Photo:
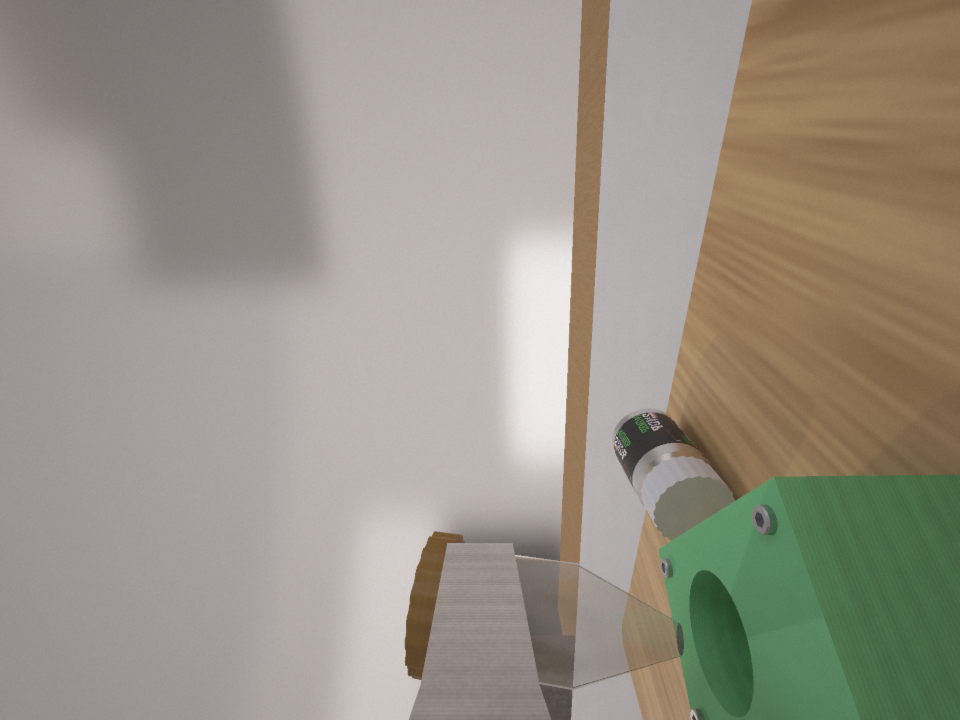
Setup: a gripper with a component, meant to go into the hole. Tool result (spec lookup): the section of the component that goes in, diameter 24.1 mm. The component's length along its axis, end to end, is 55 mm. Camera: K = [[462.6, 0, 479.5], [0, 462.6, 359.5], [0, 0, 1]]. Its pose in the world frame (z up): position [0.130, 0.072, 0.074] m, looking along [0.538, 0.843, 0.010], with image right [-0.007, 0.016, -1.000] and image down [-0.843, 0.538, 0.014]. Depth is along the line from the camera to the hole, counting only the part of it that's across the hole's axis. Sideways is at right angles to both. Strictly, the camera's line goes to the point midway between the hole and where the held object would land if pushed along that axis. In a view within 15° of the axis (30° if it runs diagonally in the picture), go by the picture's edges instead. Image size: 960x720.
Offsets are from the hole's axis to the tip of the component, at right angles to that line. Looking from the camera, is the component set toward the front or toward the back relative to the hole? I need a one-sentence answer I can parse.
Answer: It is set toward the back.

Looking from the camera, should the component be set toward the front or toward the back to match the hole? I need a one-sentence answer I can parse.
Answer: It should be set toward the front.

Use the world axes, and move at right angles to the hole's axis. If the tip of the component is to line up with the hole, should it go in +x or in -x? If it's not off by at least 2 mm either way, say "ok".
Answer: ok

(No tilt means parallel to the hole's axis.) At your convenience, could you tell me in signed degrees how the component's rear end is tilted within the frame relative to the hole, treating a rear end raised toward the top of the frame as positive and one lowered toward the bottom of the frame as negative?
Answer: +9°

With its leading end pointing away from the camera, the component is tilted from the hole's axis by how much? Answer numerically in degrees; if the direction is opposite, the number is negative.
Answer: -6

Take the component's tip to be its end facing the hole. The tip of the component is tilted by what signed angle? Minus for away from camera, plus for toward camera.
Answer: +6°

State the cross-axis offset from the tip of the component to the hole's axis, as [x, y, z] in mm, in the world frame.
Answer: [0.0, -2.5, 0.0]

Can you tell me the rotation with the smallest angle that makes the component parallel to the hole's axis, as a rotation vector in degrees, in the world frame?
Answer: [6, -9, 0]

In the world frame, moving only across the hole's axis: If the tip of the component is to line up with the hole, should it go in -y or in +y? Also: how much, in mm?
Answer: -y, 3 mm

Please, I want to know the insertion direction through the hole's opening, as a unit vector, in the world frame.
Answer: [0.00, 0.00, -1.00]
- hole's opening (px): (717, 638)
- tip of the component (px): (680, 639)
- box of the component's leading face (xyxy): [676, 623, 683, 656]
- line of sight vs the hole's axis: 67°
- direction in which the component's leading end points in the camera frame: [0.98, 0.06, -0.18]
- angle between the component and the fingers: 100°
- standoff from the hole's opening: 7 mm
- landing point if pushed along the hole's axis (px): (712, 639)
